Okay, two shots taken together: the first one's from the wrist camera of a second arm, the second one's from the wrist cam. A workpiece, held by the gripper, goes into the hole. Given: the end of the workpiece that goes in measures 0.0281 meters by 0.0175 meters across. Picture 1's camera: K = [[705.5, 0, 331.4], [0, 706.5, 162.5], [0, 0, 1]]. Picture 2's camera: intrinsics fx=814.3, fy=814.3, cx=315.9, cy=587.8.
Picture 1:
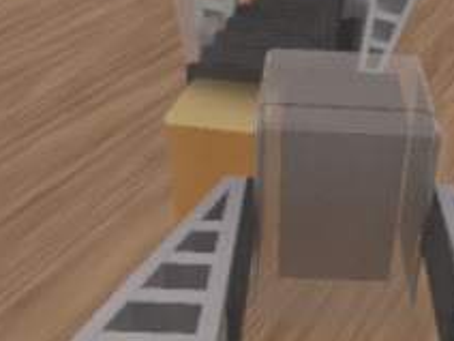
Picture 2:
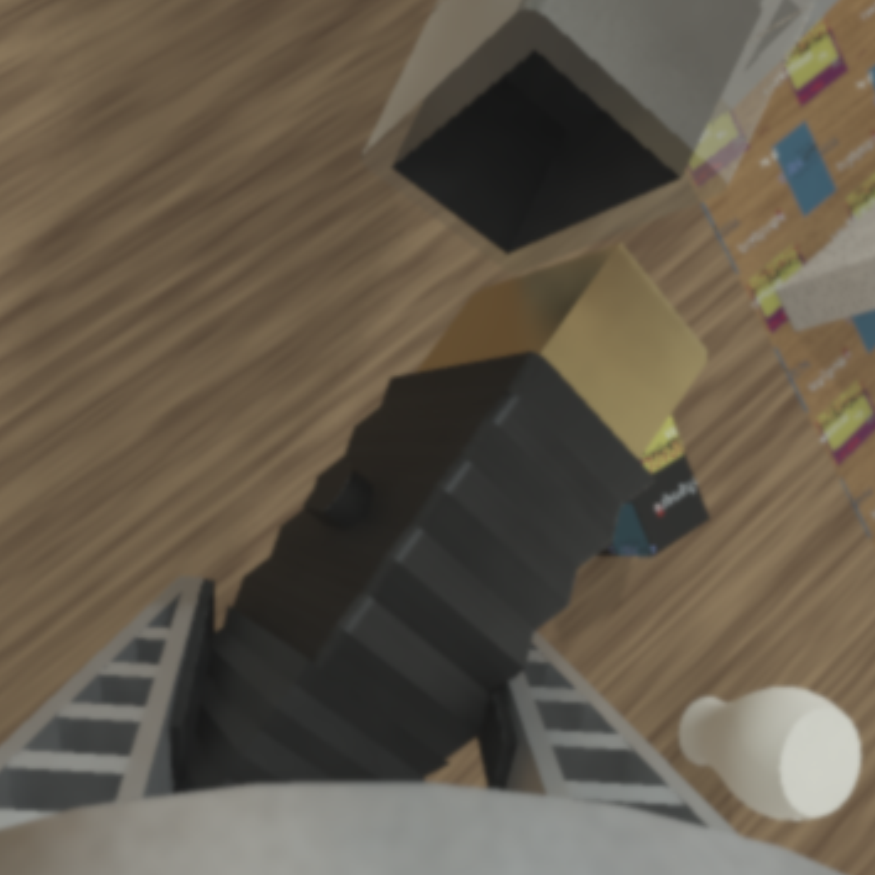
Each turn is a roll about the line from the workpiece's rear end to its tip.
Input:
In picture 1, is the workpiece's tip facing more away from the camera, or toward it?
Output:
toward

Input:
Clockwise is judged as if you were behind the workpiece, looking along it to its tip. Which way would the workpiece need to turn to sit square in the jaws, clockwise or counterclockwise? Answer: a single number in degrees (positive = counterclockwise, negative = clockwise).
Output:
24

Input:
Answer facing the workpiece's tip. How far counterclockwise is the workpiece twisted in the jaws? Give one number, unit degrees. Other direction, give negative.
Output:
24
